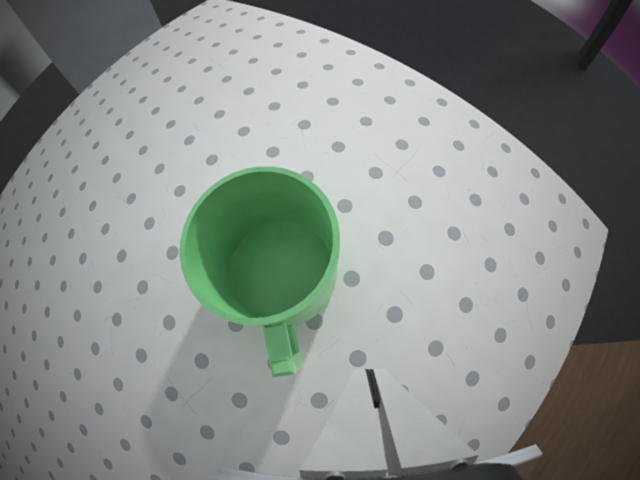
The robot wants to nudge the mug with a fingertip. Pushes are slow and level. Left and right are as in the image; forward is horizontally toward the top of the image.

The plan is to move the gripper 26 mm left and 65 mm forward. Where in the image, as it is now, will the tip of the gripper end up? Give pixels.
(315, 246)

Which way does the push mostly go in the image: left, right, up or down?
up

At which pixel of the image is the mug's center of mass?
(273, 269)

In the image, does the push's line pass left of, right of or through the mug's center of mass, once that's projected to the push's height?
Right of it

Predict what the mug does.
It slides, and turns counterclockwise by about 20° (seen from above).
